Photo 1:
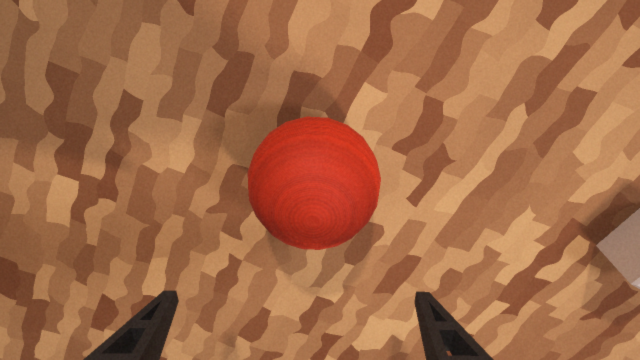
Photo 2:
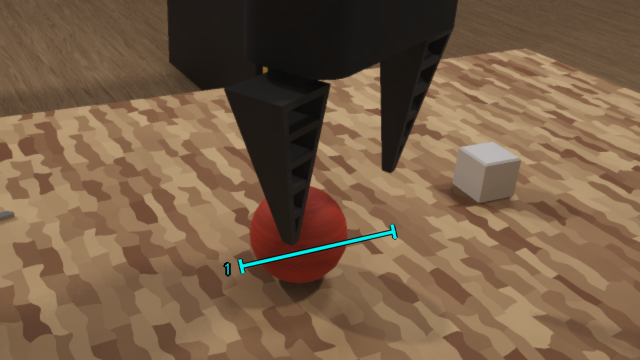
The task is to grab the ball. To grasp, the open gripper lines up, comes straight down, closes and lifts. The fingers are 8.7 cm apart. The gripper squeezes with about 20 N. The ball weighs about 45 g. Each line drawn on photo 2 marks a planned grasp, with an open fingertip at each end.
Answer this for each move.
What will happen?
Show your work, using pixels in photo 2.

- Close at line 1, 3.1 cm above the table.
Open fingertips: (241, 266) and (393, 231)
Way in: clear.
The fingers overlap it by 1.0 cm from their tips.
They meet a corner or a slope.
That's too steep for friction to hold.
Answer: It slips out as the fingers close.
